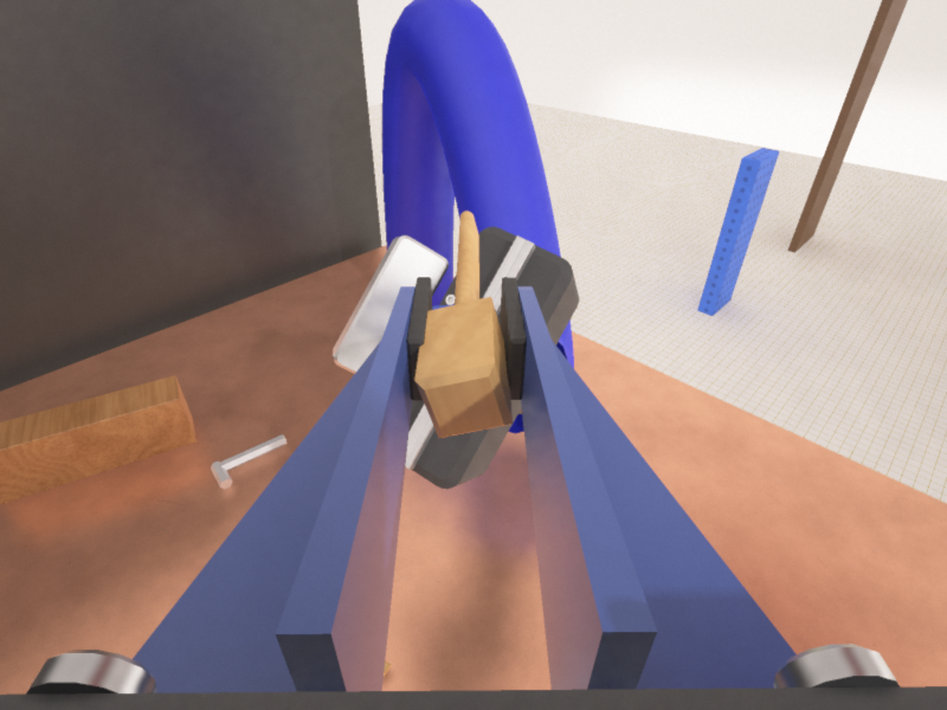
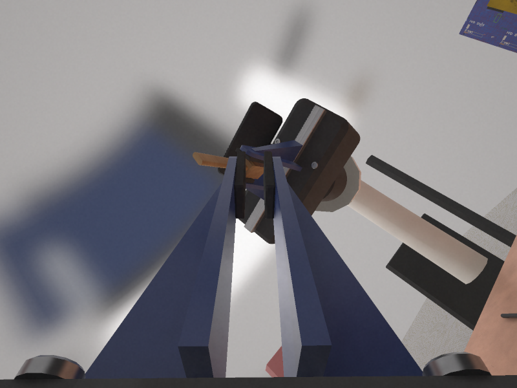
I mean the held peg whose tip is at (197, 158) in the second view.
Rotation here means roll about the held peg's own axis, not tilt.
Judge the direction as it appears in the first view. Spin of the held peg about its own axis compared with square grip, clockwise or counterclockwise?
Counterclockwise
